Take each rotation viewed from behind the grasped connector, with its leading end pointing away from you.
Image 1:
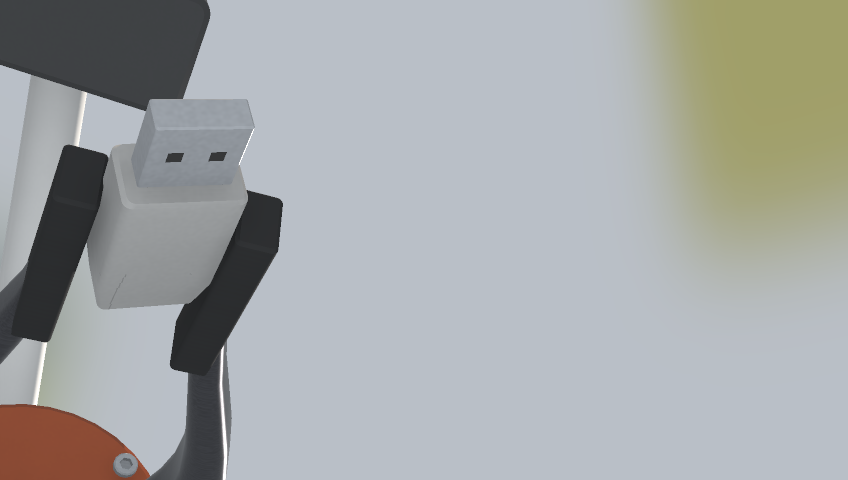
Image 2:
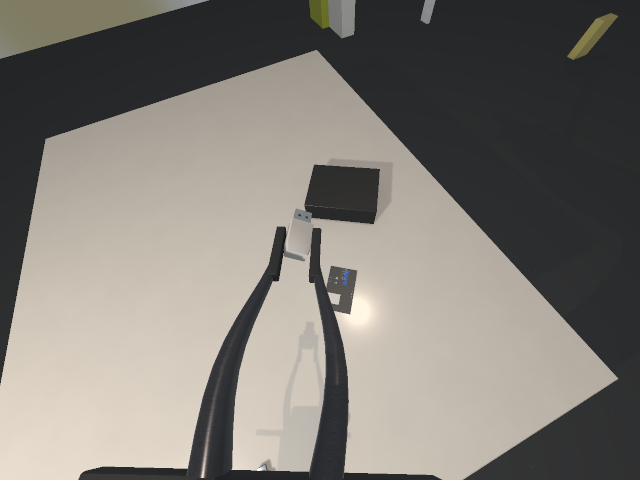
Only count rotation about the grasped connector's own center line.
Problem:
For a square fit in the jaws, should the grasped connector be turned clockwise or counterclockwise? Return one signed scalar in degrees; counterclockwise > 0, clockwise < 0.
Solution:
+18
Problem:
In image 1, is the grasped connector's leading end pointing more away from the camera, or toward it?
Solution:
Toward
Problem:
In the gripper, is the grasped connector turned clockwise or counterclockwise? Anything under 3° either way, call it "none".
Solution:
Clockwise
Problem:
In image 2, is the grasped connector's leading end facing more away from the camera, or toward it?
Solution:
Away
